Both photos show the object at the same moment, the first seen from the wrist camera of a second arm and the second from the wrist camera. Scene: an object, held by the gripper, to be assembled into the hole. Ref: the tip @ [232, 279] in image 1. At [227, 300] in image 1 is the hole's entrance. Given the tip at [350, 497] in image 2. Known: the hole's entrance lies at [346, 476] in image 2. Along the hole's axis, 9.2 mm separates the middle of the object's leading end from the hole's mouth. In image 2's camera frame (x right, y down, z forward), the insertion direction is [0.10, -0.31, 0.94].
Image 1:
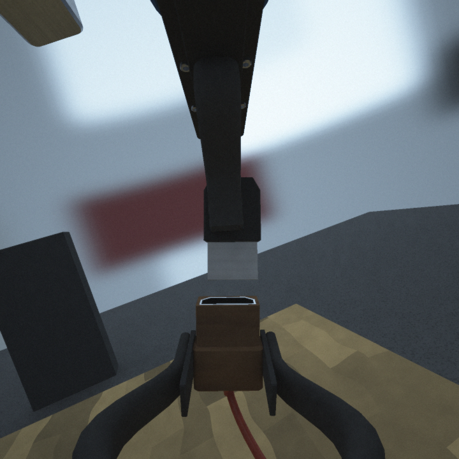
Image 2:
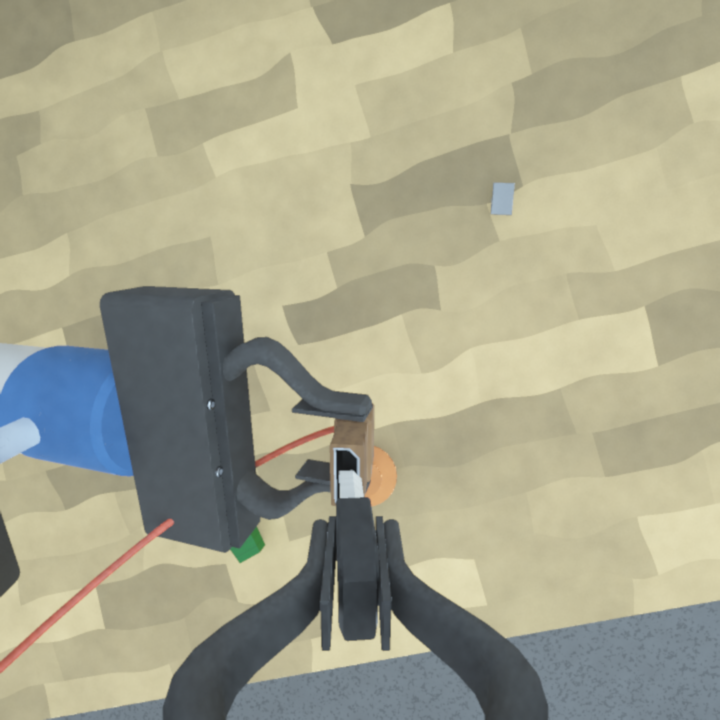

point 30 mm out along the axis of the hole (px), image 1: [227, 234]
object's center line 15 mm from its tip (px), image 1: [232, 246]
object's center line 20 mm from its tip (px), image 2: [353, 536]
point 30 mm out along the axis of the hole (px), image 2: [334, 531]
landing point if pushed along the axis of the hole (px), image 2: [353, 482]
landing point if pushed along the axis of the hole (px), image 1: [232, 298]
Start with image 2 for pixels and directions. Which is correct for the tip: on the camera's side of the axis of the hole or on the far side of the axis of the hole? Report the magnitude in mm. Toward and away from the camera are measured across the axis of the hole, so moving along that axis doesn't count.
1.8 mm to the far side
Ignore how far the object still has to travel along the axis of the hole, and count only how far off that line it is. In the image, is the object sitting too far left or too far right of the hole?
Right
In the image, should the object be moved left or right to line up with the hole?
Left
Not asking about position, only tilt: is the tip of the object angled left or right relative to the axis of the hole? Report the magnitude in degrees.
10 deg left
